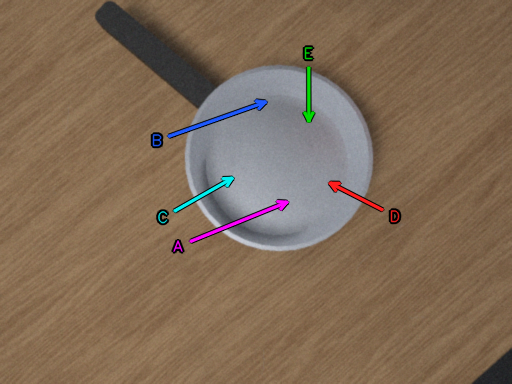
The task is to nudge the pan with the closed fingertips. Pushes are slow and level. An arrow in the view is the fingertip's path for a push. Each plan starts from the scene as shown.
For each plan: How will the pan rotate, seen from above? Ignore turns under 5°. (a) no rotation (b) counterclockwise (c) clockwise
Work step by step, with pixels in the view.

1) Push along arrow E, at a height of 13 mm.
Center of mass: (269, 155)
Path: (308, 67) to (308, 120)
Looking along the push, its line passes 34 mm left of the center of mass.
Pushing on the left turns it clockwise.
Answer: c

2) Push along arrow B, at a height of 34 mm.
Center of mass: (269, 155)
Path: (169, 136) to (265, 102)
Looking along the push, its line passes 40 mm left of the center of mass.
Pushing on the left turns it clockwise.
Answer: c
